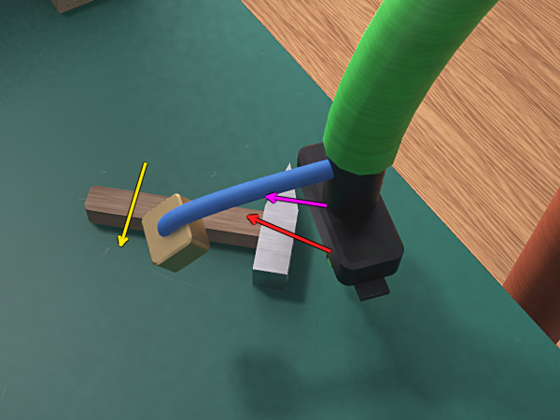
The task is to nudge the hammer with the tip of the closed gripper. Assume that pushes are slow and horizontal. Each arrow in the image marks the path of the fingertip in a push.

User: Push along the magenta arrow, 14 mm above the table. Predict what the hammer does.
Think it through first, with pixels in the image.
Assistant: The push goes from [325, 205] to [267, 196].
In the image, it goes mostly left.
The center of mass is at [269, 232].
The push's line passes above the center of mass.
Pushing left, above the center of mass, turns it counterclockwise.
Answer: It slides, and turns counterclockwise by about 35° (seen from above).
